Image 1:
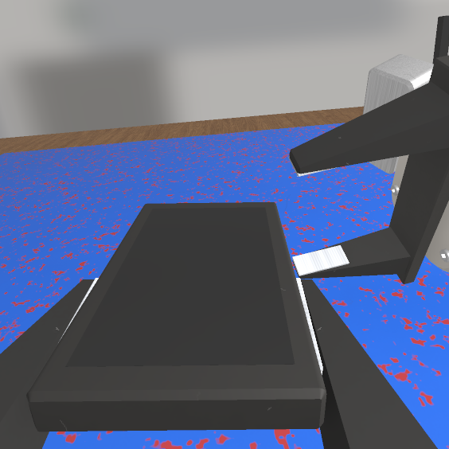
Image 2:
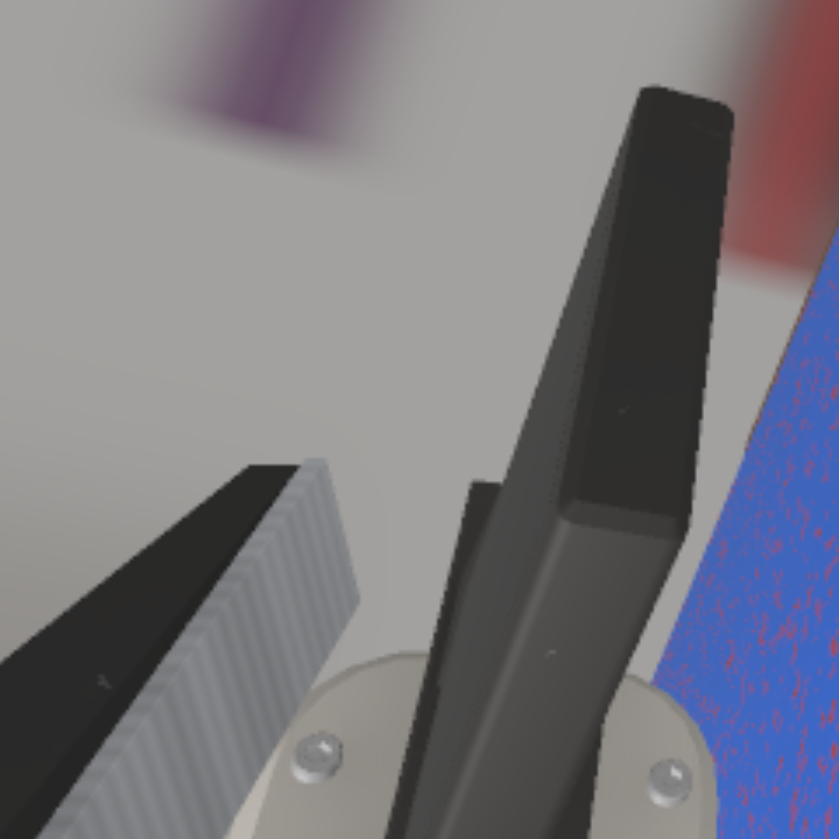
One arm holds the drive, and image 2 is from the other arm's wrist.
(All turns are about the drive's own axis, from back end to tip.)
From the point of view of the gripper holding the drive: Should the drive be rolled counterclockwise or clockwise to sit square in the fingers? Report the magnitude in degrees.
clockwise, 1°
